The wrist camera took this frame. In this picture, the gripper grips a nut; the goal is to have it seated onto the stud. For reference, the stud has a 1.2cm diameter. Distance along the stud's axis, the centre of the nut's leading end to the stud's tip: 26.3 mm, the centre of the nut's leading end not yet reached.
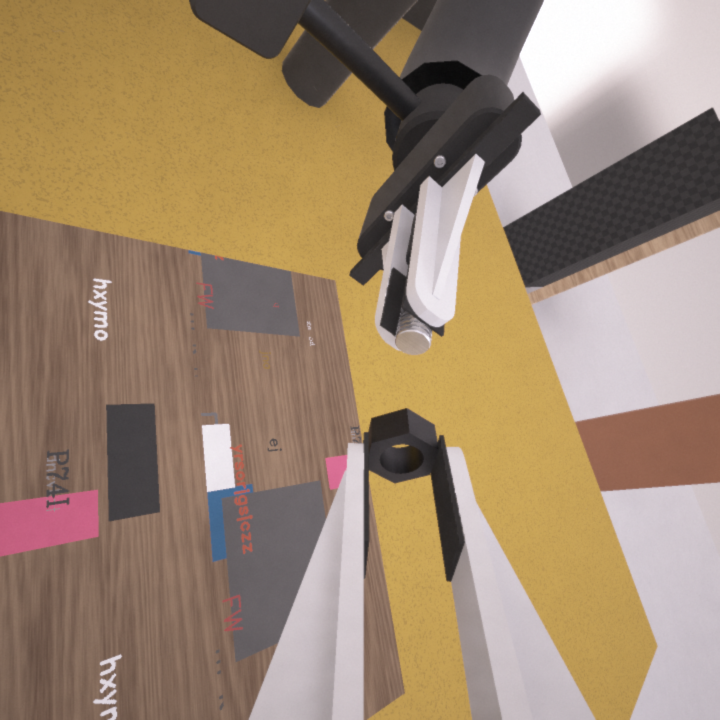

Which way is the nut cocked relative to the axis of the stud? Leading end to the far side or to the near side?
far side
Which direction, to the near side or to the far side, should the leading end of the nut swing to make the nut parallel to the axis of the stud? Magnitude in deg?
near side, 12°
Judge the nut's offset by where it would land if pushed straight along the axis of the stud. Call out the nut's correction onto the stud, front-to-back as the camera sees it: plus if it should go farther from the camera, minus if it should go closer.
-12.6 mm
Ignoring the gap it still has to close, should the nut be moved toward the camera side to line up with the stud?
Yes
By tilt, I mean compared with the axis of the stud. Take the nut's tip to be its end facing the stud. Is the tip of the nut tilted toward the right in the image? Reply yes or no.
no
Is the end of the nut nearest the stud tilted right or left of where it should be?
left
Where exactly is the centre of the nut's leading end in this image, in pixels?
(399, 433)
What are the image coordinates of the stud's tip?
(412, 343)
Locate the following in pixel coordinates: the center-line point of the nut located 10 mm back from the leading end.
(401, 459)
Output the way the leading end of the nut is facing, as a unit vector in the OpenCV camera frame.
[0.01, -0.60, 0.80]
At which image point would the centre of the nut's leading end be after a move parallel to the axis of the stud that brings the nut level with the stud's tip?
(409, 368)
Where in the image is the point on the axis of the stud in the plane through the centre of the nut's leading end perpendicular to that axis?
(402, 409)
